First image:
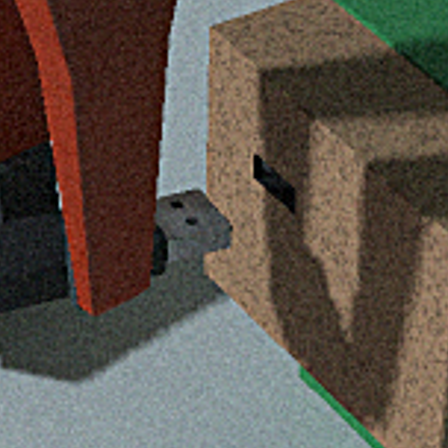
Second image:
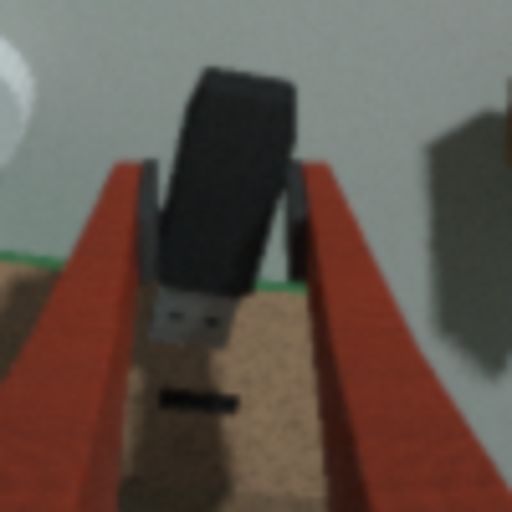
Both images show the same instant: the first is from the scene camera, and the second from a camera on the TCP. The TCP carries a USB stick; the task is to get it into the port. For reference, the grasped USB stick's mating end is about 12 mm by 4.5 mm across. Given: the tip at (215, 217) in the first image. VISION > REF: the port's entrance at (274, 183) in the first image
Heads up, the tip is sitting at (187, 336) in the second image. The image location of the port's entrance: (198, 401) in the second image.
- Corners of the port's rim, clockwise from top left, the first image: (253, 151), (296, 190), (295, 216), (252, 177)
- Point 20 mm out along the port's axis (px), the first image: (169, 221)
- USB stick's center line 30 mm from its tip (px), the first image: (44, 257)
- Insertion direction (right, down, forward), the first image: [0.86, -0.33, 0.39]
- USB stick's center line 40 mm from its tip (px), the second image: (241, 119)
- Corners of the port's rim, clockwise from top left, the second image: (159, 387), (239, 394), (239, 416), (157, 408)
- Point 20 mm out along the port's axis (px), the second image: (210, 303)
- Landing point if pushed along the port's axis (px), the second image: (180, 400)
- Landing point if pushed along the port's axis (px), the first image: (284, 192)
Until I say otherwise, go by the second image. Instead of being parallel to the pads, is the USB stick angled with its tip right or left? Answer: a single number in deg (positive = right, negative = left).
-11
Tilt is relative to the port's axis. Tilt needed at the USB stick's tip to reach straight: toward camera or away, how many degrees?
Toward, 3°
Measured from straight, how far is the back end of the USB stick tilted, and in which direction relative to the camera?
3°, toward the camera
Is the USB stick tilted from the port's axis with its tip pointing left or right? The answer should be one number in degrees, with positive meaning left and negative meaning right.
+6
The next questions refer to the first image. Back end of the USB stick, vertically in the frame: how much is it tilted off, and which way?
6°, up
